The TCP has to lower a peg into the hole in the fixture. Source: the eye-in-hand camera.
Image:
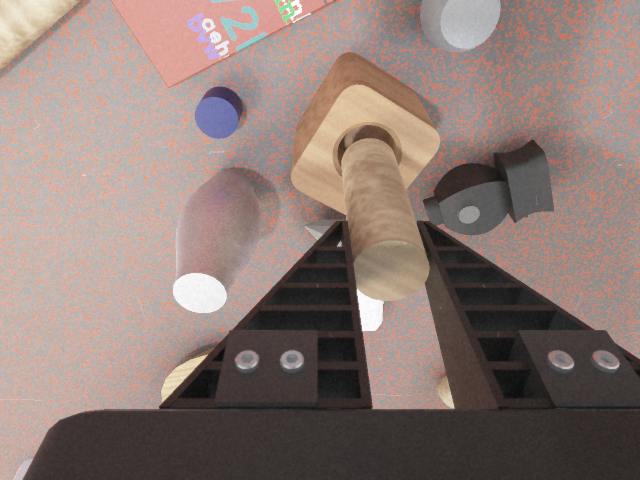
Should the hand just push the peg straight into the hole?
Yes. It's lined up and straight, so push it straight in.
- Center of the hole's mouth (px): x=367, y=155
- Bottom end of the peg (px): x=368, y=163
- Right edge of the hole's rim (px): x=396, y=148
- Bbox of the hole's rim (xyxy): [337, 127, 397, 181]
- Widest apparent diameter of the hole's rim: 60 px
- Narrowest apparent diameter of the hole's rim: 54 px
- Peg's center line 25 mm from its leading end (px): x=374, y=196
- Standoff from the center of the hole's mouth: 6.1 mm
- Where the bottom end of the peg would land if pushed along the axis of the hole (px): x=366, y=156
